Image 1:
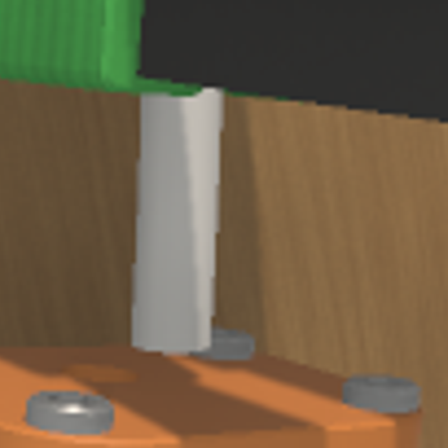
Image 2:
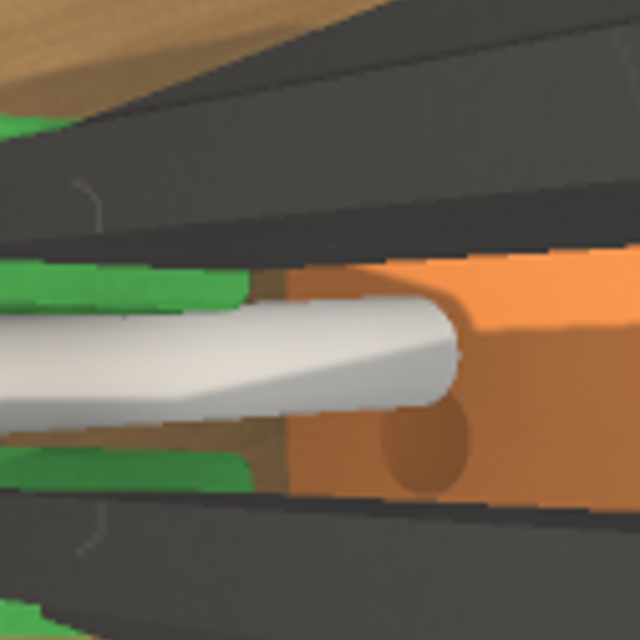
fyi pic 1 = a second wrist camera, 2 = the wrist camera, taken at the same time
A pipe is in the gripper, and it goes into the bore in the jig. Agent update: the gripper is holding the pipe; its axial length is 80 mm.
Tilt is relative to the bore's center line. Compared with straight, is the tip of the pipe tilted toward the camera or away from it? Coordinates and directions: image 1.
The tip is tilted 3° away from the camera.
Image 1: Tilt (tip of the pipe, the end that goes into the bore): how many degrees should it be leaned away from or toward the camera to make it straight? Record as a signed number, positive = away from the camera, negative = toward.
-3°
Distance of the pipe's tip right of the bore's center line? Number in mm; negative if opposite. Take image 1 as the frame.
+5.7
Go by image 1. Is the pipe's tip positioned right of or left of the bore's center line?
Right
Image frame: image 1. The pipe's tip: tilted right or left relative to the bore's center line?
Right
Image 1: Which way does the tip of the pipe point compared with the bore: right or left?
Right
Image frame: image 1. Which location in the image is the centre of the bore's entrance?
(100, 373)
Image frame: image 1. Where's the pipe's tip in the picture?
(170, 344)
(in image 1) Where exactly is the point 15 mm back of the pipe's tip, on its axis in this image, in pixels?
(179, 171)
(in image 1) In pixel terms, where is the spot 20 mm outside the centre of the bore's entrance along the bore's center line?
(125, 142)
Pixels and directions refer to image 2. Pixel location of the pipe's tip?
(413, 351)
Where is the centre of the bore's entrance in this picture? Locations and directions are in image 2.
(424, 439)
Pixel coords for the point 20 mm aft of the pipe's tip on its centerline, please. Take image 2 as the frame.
(152, 365)
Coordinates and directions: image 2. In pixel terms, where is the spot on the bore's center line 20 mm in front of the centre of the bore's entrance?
(165, 433)
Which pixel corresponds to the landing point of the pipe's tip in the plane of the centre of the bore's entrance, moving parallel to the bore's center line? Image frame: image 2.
(450, 352)
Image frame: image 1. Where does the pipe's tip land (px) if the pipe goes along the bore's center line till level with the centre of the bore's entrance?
(166, 376)
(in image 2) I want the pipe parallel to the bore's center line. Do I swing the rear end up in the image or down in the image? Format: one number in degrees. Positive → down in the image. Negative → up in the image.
-4
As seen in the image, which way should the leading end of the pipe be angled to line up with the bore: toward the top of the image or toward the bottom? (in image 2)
bottom
